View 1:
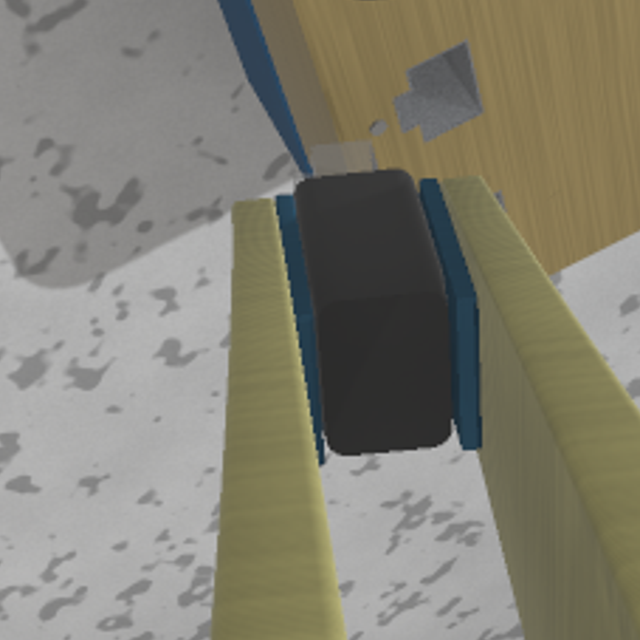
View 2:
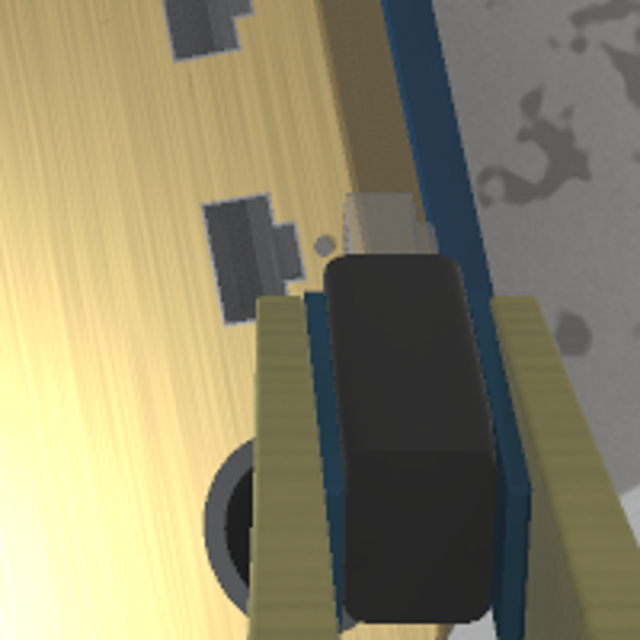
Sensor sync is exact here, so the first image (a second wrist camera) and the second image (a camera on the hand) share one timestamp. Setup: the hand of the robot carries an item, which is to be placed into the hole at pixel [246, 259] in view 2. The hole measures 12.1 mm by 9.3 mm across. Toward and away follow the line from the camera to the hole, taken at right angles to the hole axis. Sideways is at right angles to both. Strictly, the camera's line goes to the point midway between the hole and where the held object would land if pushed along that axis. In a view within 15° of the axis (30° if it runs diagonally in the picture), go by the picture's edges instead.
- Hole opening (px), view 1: (445,92)
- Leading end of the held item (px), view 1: (343,190)
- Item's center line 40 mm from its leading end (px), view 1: (383,363)
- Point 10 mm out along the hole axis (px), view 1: (484,150)
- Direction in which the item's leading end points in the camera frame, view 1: [-0.01, -0.52, 0.85]
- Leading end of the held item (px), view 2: (376,244)
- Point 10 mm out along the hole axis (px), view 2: (218,275)
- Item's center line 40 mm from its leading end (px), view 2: (416,517)
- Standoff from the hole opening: 6.0 mm
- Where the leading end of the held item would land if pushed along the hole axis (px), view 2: (389,235)
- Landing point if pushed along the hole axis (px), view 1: (322,154)

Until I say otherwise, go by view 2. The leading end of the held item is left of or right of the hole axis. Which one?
Right

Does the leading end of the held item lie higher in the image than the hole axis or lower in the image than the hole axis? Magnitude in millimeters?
Higher, 3.1 mm

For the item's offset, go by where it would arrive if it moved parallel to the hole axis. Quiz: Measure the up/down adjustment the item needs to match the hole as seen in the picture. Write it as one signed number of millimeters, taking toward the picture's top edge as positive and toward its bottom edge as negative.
-3.1 mm

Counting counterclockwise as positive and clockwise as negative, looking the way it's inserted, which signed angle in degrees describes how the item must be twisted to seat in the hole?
15°

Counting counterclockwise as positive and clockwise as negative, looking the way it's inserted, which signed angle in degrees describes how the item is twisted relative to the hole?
-15°

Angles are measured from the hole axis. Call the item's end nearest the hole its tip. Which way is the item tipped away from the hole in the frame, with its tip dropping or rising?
rising

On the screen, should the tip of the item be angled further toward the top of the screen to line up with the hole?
No

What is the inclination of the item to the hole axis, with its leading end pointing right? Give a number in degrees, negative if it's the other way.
-16

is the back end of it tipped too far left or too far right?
right
